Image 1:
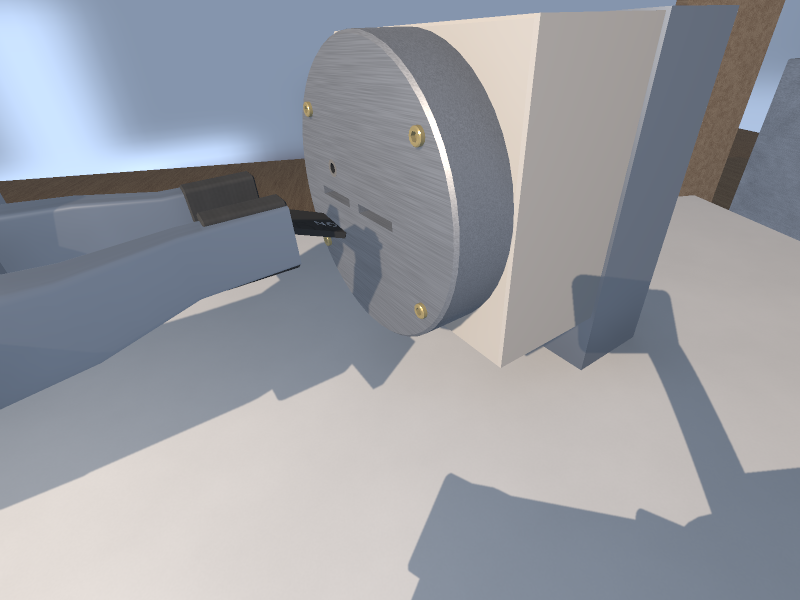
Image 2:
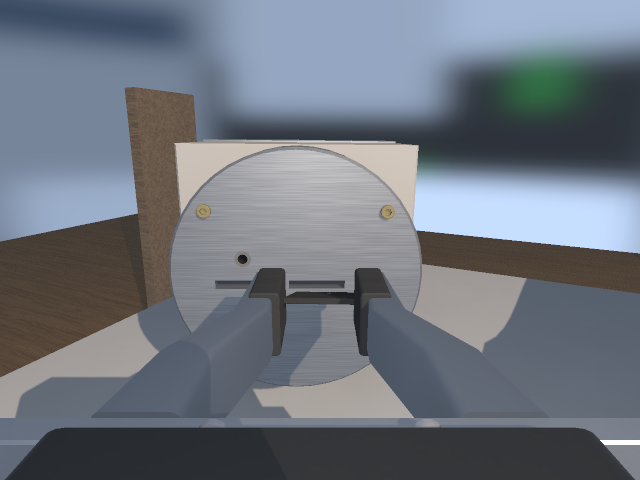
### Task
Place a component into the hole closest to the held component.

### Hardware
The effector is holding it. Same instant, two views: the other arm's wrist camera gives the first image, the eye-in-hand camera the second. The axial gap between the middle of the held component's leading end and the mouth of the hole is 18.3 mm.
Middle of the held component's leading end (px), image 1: [334, 225]
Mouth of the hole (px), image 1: [374, 217]
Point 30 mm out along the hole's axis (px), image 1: [301, 237]
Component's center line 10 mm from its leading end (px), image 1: [307, 222]
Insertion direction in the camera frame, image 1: [0.83, -0.33, 0.45]
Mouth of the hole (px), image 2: [316, 284]
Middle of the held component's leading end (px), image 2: [325, 294]
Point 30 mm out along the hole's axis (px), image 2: [318, 312]
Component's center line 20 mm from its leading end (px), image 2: [321, 298]
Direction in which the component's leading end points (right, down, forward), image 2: [0.08, 0.06, 0.99]
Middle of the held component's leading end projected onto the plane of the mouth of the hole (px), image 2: [323, 279]
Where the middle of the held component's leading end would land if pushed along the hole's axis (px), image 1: [377, 213]

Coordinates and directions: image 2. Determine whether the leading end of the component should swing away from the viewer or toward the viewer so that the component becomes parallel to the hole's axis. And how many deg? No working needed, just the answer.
18.7° toward

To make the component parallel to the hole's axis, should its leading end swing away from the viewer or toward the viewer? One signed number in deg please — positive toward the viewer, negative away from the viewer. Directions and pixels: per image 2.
+18.7

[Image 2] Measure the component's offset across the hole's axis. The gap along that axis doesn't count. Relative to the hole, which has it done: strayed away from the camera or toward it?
toward

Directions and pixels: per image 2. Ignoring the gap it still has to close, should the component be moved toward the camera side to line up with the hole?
No

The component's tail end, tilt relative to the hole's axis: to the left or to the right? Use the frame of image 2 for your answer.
Left

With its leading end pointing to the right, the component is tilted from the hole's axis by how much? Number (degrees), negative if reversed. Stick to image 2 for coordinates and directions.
+4.7

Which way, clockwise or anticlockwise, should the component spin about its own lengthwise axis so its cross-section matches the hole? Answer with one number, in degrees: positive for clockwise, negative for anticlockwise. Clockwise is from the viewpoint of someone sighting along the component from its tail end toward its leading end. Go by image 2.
+0.6

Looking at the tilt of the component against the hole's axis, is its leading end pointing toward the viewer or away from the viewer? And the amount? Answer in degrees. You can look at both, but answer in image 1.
1.5° away

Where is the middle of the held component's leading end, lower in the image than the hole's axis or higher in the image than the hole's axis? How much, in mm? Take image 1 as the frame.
1.2 mm higher

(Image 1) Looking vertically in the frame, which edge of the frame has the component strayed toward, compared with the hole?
The top edge

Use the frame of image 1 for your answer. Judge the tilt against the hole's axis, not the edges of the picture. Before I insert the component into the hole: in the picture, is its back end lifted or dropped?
Lifted
